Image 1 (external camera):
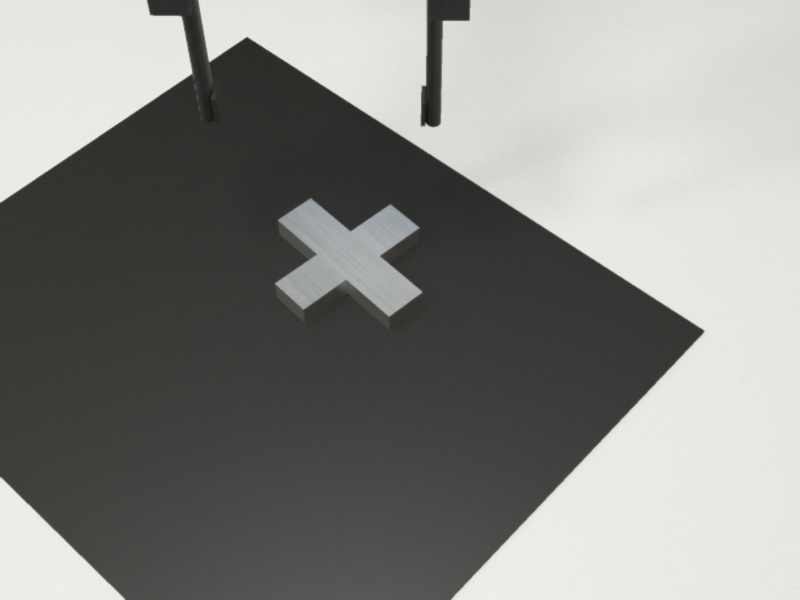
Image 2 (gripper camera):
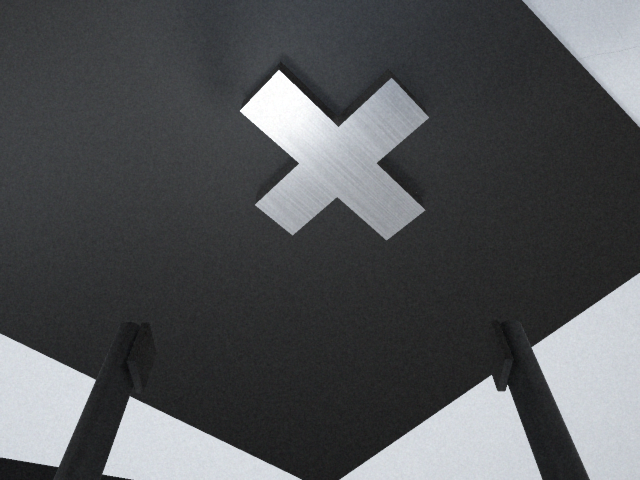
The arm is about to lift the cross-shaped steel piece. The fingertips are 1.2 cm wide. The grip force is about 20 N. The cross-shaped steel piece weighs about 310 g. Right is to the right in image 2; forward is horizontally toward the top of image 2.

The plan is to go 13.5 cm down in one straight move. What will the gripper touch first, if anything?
The table
